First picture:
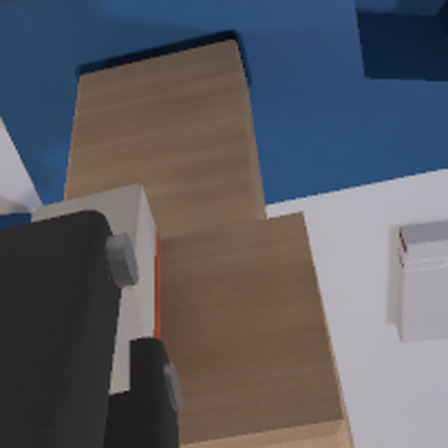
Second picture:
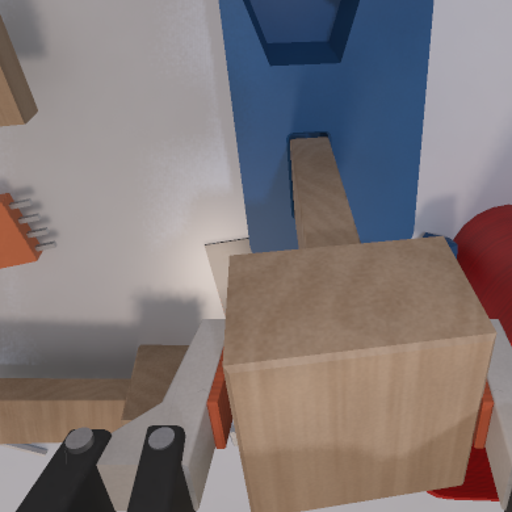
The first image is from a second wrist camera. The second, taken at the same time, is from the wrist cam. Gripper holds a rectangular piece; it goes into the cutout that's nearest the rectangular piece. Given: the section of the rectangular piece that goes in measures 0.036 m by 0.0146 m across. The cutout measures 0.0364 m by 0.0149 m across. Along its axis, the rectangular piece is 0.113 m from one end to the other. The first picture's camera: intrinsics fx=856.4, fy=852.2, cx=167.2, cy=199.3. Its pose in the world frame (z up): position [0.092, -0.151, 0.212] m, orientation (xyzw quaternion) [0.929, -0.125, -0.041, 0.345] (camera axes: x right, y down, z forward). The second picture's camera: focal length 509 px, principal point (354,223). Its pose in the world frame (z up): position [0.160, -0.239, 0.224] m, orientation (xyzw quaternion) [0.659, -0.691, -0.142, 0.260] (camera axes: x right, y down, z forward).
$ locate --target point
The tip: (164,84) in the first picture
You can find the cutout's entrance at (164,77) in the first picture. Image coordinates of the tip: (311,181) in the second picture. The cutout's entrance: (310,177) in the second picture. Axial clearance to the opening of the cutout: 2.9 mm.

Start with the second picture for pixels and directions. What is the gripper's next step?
It's lined up and straight, so guide it straight in.
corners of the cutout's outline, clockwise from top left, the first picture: (77,68), (235,31), (249,86), (98,120)
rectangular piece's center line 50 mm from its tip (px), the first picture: (165,234)
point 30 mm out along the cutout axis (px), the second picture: (319,217)
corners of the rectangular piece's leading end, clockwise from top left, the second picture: (289,139), (329,136), (330,218), (295,221)
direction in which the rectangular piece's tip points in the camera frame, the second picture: [-0.17, -0.54, 0.83]
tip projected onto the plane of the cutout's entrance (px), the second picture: (310,177)
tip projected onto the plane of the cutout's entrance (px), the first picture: (164,77)
